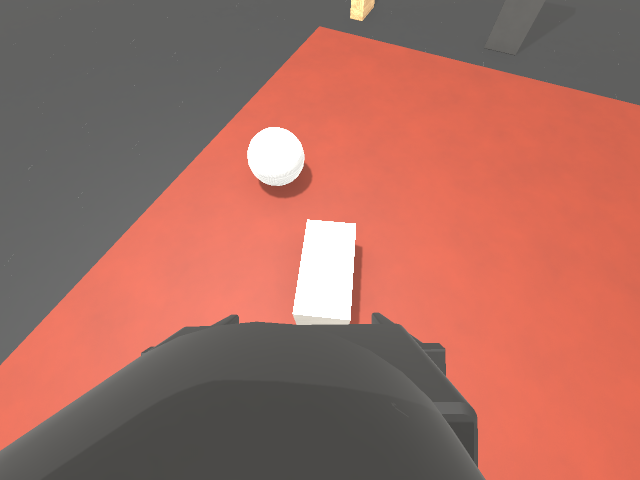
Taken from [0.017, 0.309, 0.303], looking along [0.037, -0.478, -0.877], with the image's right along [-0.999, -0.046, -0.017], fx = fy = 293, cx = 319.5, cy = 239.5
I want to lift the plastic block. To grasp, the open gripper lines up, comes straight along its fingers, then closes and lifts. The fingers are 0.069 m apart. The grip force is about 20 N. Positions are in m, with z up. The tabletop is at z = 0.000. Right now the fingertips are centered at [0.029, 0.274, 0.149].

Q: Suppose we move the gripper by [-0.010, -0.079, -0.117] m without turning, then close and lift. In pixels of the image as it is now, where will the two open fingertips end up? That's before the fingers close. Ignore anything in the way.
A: [293, 270] and [362, 269]

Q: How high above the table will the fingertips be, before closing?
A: 0.032 m

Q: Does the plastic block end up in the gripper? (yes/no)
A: yes

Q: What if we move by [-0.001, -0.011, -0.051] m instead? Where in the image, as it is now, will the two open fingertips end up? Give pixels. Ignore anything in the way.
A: [263, 324] and [362, 323]

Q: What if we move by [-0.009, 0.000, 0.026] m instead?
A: [243, 310] and [399, 308]
